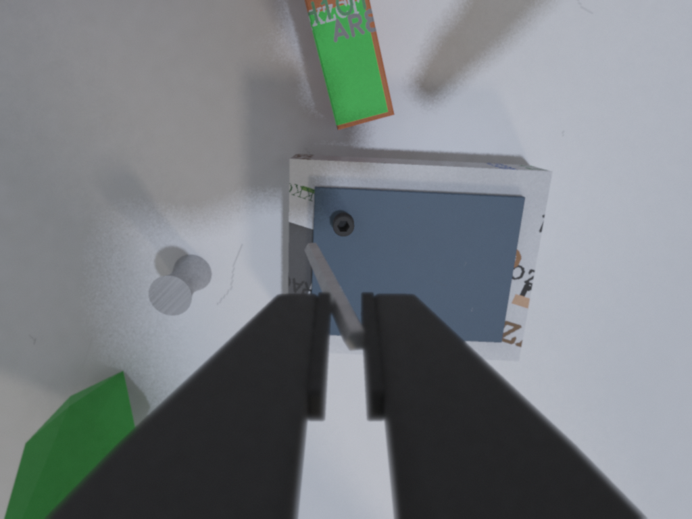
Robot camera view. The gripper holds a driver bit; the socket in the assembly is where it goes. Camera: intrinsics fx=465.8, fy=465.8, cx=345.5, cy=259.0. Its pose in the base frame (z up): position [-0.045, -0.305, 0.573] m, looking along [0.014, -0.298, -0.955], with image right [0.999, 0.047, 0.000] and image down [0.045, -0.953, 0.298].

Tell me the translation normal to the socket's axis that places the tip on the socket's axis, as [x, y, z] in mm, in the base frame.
[7.8, -4.9, 0.0]
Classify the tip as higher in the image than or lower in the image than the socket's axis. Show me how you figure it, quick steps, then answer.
Tip at (312, 249), socket at (343, 226)
Gap along the axis ≈ 46.8 mm
Pushed straight in, it lands at (321, 211)
Its miss has a component of 14.8 px toward the top of the picture
Scale that way ≈ 2.84 px/mm
Offset = 14.8 / 2.84 = 5.2 mm
Answer: Higher
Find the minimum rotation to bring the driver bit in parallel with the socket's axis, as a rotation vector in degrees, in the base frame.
[0, -12, 0]
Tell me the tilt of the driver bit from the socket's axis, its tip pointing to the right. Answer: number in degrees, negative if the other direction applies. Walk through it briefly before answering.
Tip at (312, 249)
30 mm back along its center line: (333, 293)
If it were straight, that would be at (300, 294)
The difference has a component of 32.3 px to the right
At about 5.35 px/mm, that's 32.3 / 5.35 = 6.0 mm
Its tail end leans asin(6.0 / 30) = 12° that way, so its tip points to the left
Answer: -12
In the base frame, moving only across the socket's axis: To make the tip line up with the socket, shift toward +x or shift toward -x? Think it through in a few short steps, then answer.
Move to the right ≈ 7.5 mm, along [1.00, 0.05, 0.00]
Move toward the bottom of the picture ≈ 5.2 mm, along [0.05, -1.00, 0.00]
x: 7.5 × 1.0 + 5.2 × 0.05 = 7.8 mm
Answer: +x
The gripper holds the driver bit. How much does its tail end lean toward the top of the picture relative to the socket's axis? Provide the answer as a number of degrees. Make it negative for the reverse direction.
0
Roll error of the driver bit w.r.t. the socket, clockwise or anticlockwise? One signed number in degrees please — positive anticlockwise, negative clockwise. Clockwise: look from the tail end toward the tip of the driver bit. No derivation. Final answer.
+3
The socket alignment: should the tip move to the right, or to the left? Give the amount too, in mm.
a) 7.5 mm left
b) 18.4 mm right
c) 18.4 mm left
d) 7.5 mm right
d
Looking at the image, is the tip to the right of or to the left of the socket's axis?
Left
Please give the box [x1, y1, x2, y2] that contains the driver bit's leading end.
[304, 242, 319, 256]
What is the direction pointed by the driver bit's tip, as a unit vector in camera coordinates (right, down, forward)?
[-0.20, -0.29, 0.93]
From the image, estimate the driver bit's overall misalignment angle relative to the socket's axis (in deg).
12
